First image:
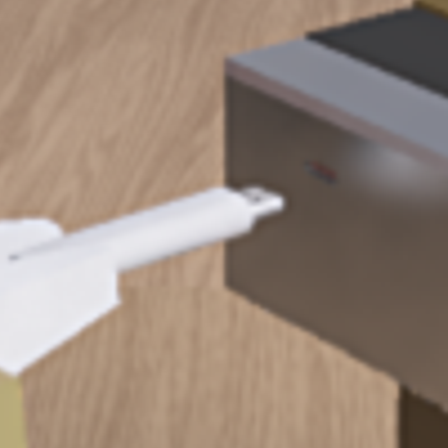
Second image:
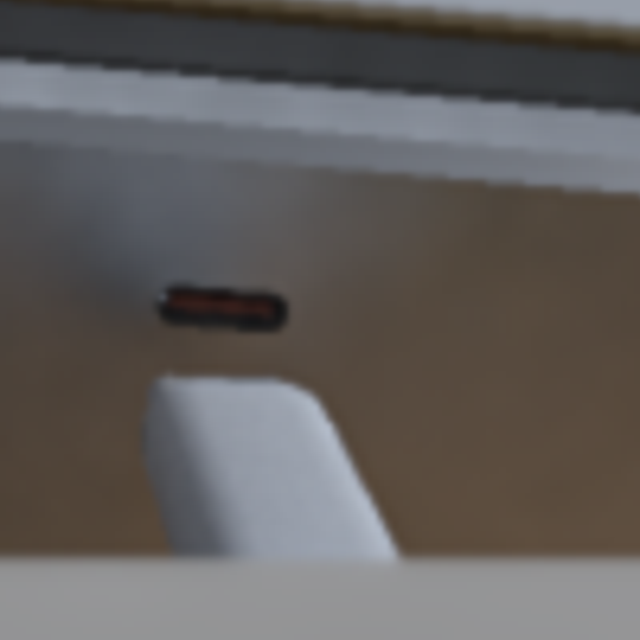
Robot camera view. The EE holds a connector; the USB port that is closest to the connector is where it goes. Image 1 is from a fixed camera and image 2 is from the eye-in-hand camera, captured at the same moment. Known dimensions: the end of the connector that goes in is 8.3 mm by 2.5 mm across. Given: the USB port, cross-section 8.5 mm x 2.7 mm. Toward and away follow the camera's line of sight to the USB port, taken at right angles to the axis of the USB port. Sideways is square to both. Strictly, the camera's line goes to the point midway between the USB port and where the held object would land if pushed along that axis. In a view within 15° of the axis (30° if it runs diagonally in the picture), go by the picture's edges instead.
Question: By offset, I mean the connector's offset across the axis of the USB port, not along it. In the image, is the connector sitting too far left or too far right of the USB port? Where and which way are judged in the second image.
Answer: Left

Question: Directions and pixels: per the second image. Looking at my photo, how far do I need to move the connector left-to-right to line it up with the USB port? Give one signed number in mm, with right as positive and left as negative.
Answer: +3.0 mm

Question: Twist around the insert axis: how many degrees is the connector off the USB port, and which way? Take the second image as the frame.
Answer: 4.8°, counterclockwise

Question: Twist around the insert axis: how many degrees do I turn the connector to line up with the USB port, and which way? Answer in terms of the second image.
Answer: 4.8°, clockwise

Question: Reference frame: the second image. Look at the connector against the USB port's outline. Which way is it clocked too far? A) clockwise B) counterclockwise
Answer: B

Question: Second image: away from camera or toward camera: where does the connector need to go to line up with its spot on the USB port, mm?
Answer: toward camera, 1.3 mm

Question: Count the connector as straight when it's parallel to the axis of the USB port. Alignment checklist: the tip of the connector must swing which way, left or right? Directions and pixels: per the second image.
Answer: left

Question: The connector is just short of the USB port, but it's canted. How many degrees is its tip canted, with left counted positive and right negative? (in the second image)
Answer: -2.3°
